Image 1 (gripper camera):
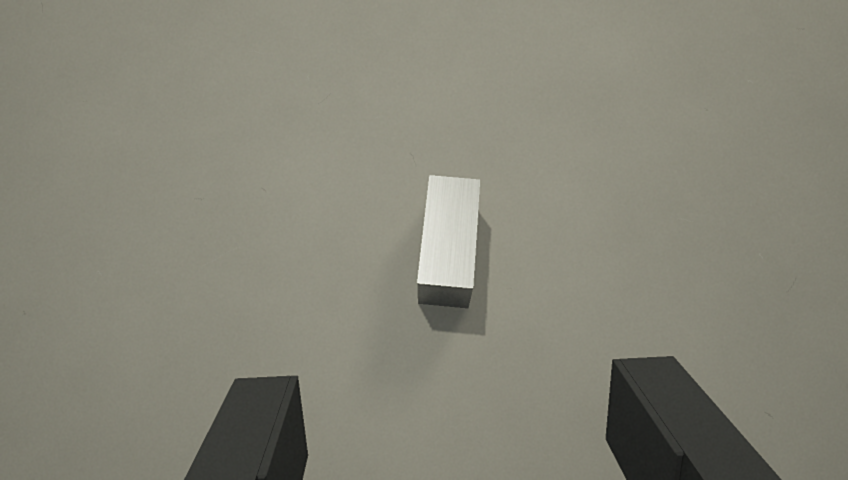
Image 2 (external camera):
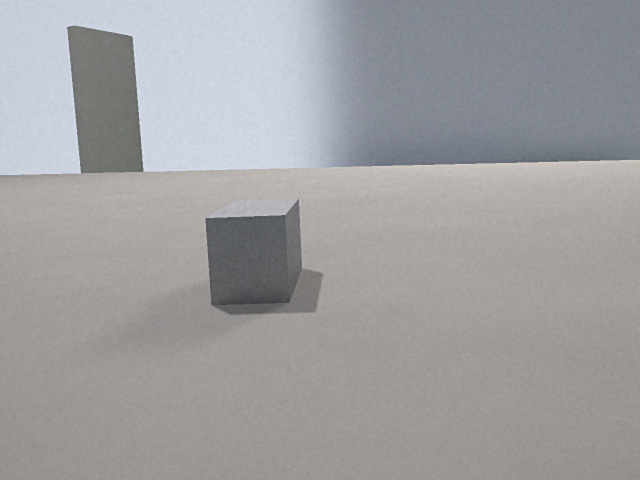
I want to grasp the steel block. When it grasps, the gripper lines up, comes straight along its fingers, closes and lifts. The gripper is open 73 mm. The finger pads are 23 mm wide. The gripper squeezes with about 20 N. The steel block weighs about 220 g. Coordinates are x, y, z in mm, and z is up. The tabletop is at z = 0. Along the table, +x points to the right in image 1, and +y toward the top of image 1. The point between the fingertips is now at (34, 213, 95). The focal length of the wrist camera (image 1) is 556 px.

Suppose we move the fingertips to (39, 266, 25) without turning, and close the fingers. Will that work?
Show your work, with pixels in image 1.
Open fingertips: (362, 304) and (547, 295)
Their height above the table: 25 mm
Way in: clear.
Between the pads: nothing. They close 3 mm short of it.
Answer: No.

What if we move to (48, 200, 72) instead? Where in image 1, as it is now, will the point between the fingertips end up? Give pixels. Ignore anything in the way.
(502, 472)

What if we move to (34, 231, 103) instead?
(456, 327)

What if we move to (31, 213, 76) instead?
(441, 420)

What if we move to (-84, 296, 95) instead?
(60, 127)
